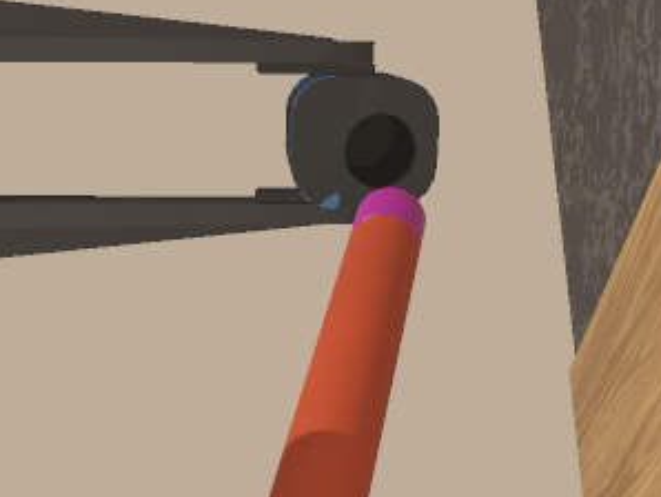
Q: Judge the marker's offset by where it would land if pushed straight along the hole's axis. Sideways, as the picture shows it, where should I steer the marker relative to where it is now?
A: Further left
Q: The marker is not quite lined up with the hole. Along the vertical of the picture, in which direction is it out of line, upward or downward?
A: Downward
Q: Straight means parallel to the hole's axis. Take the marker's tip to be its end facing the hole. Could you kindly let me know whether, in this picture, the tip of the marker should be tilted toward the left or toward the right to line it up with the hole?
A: The tip should be tilted toward the left.
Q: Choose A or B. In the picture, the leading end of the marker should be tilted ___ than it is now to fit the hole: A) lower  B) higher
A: A
